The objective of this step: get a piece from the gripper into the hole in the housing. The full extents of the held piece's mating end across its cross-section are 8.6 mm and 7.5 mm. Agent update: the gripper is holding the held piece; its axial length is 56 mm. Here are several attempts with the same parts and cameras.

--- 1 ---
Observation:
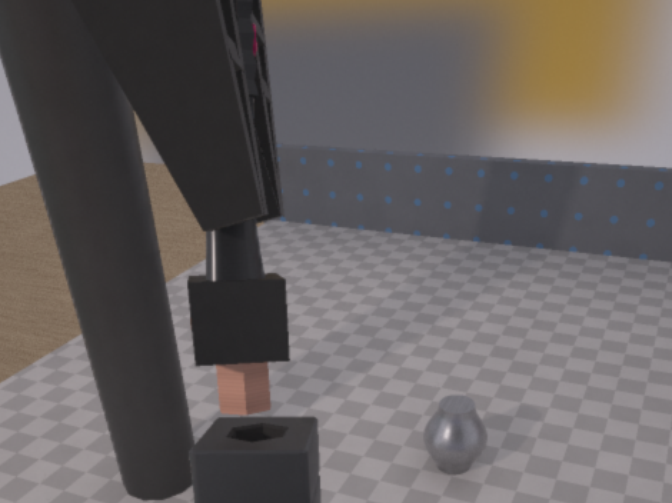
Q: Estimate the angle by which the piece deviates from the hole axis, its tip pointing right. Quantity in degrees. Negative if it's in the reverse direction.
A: 0
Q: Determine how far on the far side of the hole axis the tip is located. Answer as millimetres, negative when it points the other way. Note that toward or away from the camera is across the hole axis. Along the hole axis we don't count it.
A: -0.2
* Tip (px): (245, 408)
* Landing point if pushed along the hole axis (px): (246, 433)

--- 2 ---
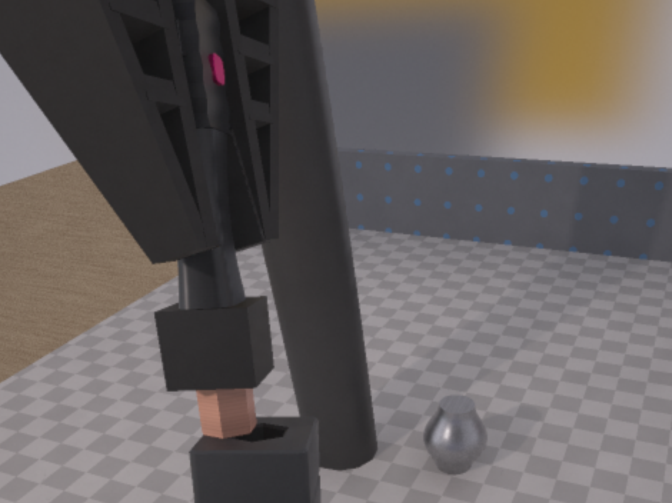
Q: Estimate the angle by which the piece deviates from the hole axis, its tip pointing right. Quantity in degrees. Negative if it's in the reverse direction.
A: +2
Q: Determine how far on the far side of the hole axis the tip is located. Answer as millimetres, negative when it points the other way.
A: +1.0
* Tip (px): (230, 430)
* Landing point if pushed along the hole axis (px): (230, 432)

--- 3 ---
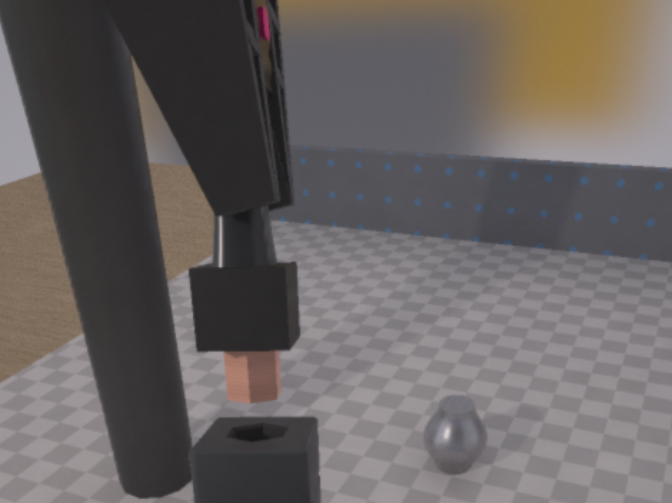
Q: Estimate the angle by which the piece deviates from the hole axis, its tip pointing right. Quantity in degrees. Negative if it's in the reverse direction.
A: 0
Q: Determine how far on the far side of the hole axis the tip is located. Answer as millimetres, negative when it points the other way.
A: 0.0
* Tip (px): (255, 396)
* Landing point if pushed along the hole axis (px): (257, 432)

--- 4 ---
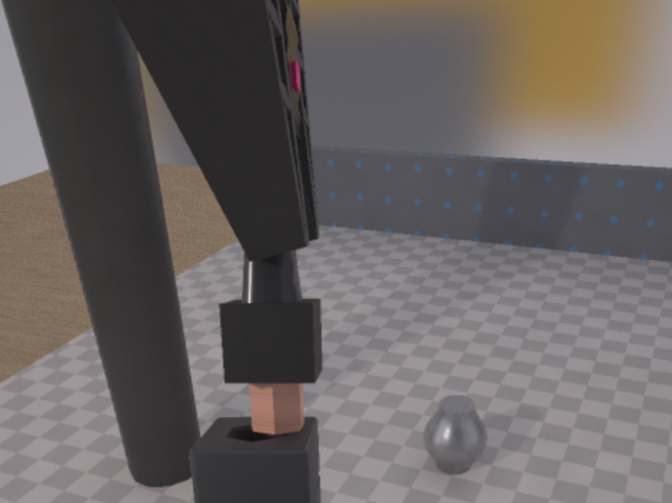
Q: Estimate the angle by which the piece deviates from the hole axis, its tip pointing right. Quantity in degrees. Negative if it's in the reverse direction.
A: -1
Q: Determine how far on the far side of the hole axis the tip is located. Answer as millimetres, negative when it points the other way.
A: +0.4
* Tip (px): (278, 427)
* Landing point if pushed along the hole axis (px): (278, 430)

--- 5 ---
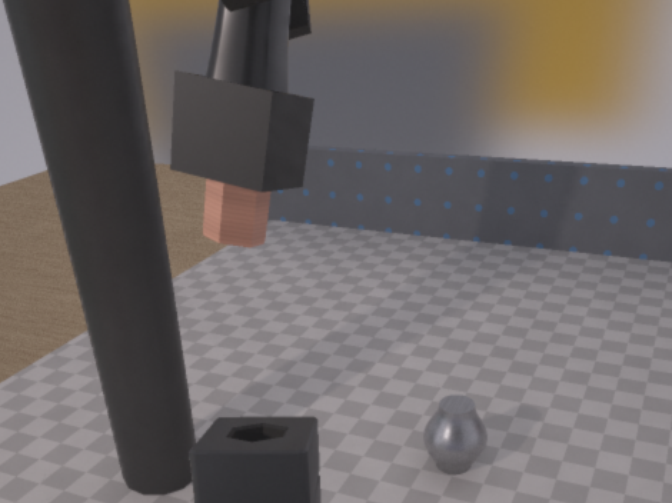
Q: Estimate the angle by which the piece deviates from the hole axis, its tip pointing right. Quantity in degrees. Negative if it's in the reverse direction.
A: -10
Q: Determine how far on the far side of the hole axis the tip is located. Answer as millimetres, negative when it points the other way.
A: +0.3
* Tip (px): (234, 239)
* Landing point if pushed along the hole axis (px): (248, 432)

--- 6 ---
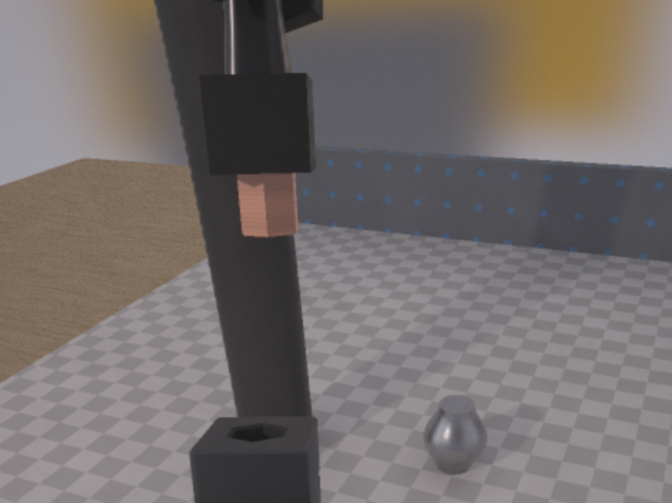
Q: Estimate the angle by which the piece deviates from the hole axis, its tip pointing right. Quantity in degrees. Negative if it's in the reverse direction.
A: +1
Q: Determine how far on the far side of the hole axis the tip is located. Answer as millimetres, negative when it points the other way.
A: +1.5
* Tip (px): (271, 232)
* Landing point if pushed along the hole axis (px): (282, 428)

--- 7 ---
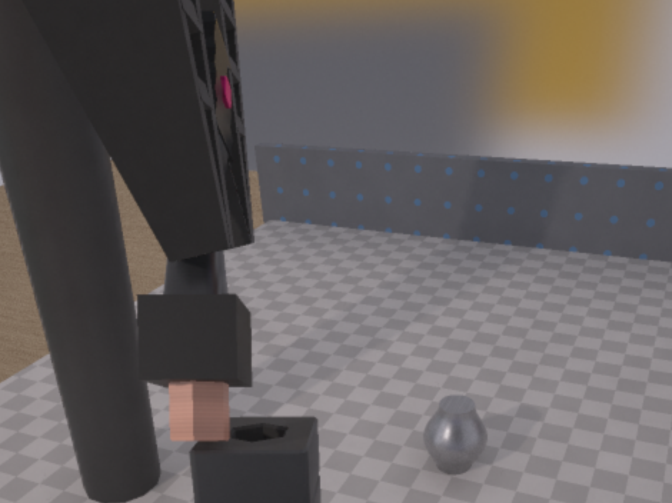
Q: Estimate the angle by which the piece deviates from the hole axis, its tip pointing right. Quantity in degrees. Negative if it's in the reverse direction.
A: -4
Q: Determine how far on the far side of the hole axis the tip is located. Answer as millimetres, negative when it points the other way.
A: -6.9
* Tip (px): (200, 440)
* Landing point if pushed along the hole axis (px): (201, 450)

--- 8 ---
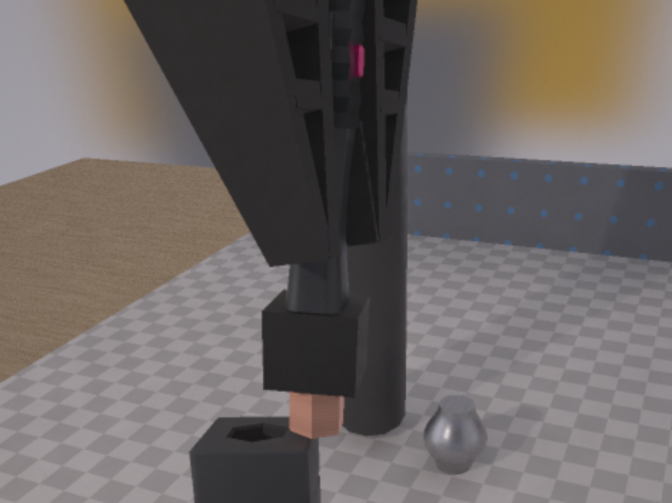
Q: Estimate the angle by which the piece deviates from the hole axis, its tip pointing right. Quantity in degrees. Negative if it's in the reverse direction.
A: -2
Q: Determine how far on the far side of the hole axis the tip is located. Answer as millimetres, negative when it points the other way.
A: -1.4
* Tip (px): (316, 427)
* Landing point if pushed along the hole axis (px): (316, 431)
